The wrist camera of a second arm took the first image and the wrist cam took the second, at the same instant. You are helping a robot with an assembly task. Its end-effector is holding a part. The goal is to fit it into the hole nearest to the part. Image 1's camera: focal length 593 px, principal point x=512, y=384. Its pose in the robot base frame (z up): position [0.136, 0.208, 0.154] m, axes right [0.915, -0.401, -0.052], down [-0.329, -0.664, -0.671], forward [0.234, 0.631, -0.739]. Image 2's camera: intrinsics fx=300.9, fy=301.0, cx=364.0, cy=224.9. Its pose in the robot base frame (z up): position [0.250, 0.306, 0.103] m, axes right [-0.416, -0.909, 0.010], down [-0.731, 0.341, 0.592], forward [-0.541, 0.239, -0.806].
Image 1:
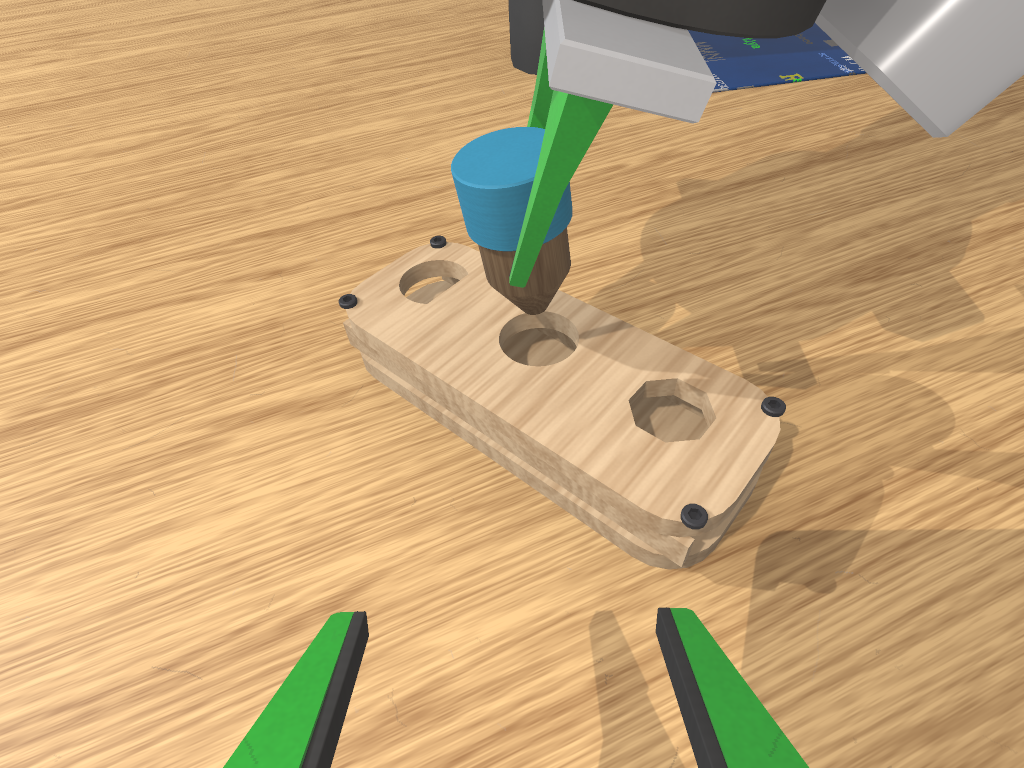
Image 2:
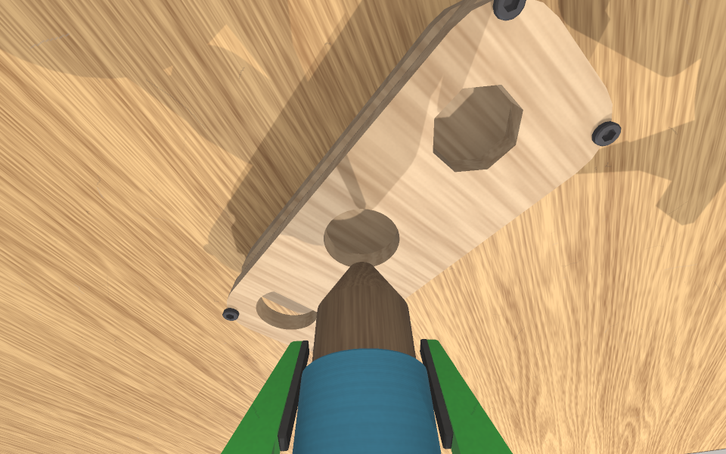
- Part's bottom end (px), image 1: x=535, y=306
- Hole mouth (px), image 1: x=538, y=337
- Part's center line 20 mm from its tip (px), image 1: x=525, y=251
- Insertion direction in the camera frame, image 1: [0.05, 0.67, 0.74]
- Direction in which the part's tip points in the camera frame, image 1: [0.17, 0.65, 0.74]
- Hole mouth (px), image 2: x=361, y=240
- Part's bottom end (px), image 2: x=361, y=270
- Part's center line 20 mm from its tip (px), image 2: x=363, y=333
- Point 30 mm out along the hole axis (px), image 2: x=361, y=315
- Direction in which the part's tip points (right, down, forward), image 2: [-0.03, -0.68, 0.73]
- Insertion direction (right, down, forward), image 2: [-0.01, -0.59, 0.81]
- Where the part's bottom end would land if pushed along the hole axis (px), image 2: x=361, y=242
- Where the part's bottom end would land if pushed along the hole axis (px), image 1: x=536, y=337
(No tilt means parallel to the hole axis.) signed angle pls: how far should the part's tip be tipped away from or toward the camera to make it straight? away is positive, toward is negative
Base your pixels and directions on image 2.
+7°
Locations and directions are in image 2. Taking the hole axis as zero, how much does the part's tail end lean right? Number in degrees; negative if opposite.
1
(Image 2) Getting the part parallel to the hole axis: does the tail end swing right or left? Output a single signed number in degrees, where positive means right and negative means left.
-1
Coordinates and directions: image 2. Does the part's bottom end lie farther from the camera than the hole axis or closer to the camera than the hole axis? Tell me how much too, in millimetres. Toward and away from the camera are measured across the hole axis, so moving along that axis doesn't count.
0.9 mm farther
